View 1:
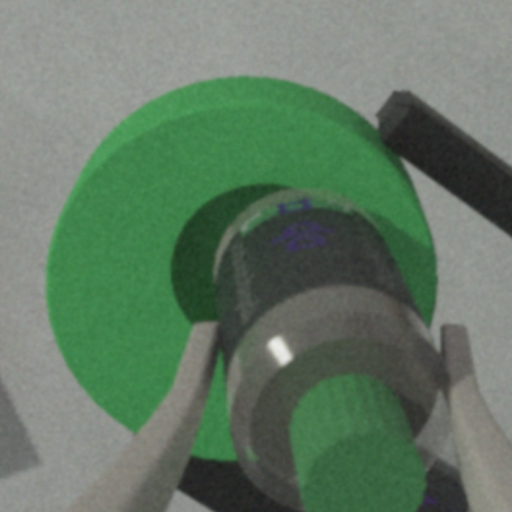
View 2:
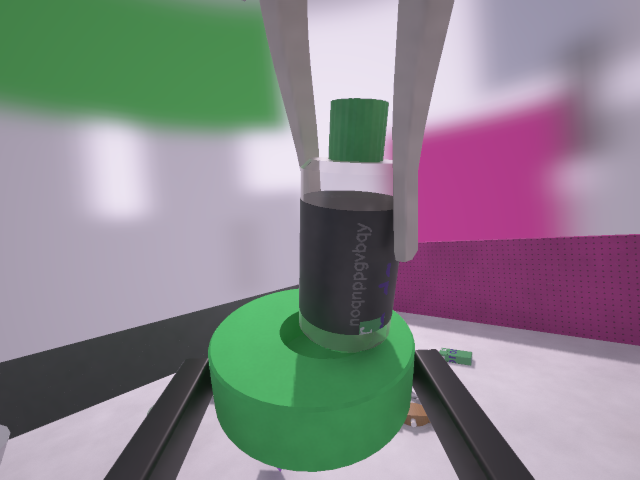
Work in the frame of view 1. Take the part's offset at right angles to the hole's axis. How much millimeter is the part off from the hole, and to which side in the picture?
5.3 mm to the right
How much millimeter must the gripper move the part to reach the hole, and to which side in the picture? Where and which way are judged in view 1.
5.3 mm to the left
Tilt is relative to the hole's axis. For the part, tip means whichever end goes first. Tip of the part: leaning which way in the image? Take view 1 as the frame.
Left
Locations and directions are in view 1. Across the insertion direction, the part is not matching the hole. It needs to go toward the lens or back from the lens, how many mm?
Back from the lens, 1.8 mm.
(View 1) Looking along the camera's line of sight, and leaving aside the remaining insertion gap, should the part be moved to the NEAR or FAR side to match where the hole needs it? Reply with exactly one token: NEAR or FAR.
FAR
